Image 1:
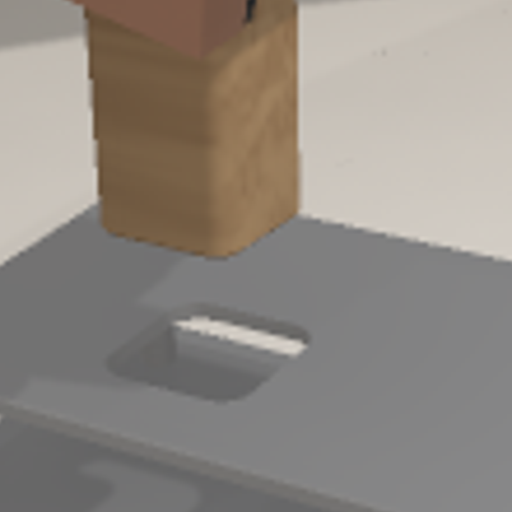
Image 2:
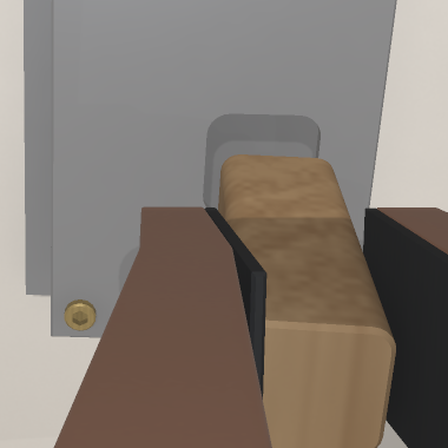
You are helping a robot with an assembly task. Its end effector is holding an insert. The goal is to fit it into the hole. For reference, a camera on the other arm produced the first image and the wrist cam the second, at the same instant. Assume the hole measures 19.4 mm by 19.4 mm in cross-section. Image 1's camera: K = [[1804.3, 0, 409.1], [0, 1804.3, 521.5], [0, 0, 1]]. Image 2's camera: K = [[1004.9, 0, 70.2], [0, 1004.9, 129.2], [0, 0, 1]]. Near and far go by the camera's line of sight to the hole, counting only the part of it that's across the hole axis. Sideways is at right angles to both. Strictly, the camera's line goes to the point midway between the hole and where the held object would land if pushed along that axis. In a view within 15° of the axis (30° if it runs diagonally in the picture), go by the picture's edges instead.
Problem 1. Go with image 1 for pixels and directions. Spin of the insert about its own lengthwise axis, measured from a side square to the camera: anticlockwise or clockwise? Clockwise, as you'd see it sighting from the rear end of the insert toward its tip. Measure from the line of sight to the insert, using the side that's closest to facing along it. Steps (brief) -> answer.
Across its tip, its midline runs from [141, 207] to [264, 235]
Square to the camera, that would run from [127, 223] to [275, 219]
So it's rolled about 34° clockwise
Answer: clockwise

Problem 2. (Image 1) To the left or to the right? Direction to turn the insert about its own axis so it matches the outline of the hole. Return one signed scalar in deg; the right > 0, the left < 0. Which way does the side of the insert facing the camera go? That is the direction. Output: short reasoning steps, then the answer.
Across its tip, its midline runs from [141, 207] to [264, 235]
Matched to the hole, that would run from [141, 207] to [264, 235]
So it's rolled about 0°
Answer: 0

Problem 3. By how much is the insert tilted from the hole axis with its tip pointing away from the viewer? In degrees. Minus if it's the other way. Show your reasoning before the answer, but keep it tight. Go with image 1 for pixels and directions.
If it were straight, the insert would be seen about 65° from end-on
It's seen about 68° from end-on
Its rear end leans 68 - 65 = 3° away from the viewer, so its tip points toward the viewer
Answer: -3

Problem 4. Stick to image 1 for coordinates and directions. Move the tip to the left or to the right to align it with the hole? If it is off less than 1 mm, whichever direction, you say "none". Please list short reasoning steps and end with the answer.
Tip at [201, 221], hole at [208, 350]
Gap along the axis ≈ 16.2 mm
Pushed straight in, it lands at [213, 350]
Its miss has a component of 4.5 px to the right
Scale that way ≈ 8.7 px/mm
Offset = 4.5 / 8.7 = 0.5 mm
Answer: none
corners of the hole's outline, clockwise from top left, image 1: [90, 369], [185, 297], [323, 331], [234, 408]
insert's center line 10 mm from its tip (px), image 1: [197, 134]
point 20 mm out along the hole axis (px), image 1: [194, 189]
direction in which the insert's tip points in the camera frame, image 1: [-0.02, 0.85, 0.53]
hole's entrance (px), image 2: [260, 166]
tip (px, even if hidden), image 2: [273, 205]
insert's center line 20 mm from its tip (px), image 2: [286, 267]
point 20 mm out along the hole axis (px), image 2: [278, 219]
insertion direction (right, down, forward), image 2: [0.04, -0.37, 0.93]
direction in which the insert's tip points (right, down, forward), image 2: [0.10, -0.36, 0.93]
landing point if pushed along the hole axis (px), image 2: [259, 164]
